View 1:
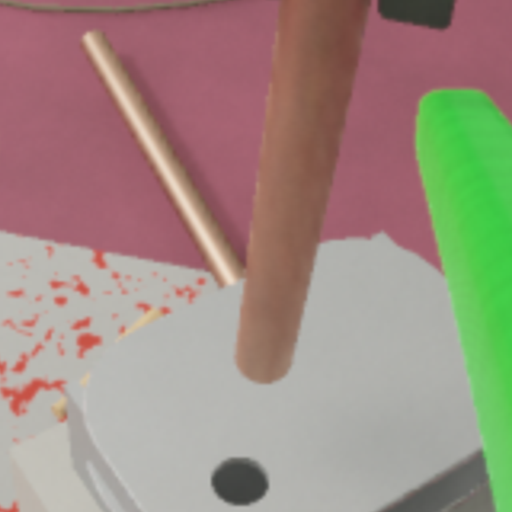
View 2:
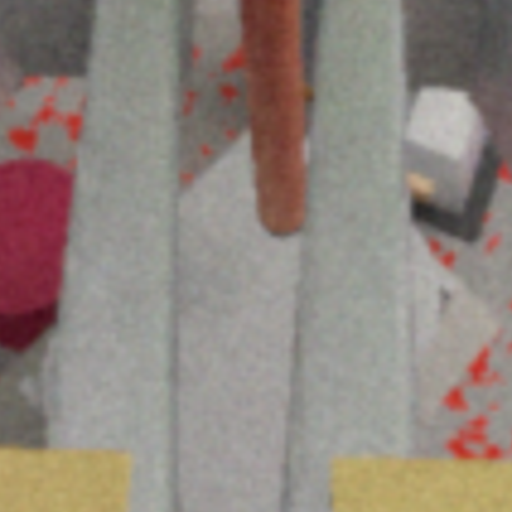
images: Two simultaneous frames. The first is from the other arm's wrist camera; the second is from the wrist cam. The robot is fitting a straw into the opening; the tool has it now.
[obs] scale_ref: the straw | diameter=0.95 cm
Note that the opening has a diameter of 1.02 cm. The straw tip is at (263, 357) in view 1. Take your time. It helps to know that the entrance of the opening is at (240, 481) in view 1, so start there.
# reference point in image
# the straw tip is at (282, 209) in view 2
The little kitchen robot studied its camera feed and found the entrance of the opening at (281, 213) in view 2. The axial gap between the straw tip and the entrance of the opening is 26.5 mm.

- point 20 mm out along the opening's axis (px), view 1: (245, 415)
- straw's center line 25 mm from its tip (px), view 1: (276, 287)
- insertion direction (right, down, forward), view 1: [-0.01, 0.72, 0.70]
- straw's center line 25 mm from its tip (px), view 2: (277, 133)
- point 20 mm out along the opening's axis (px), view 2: (285, 181)
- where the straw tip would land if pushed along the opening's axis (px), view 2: (277, 250)
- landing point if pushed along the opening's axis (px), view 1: (255, 447)
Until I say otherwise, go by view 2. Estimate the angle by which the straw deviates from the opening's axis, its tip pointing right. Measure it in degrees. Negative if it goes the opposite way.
5.6
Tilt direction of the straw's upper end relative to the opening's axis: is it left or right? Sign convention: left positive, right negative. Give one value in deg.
5.6
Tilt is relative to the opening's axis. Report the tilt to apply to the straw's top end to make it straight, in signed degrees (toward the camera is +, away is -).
+12.1°
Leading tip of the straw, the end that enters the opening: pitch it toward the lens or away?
Away
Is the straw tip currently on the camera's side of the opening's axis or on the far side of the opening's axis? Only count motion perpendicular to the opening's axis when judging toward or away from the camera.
camera's side
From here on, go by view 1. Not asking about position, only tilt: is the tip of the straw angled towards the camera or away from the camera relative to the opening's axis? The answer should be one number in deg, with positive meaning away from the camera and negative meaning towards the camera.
13.2
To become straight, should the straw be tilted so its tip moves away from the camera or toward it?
It should be tilted so its tip moves toward the camera.
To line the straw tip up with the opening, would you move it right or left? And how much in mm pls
2.2 mm left
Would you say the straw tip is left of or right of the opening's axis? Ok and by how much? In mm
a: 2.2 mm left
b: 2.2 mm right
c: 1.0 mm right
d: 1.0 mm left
b
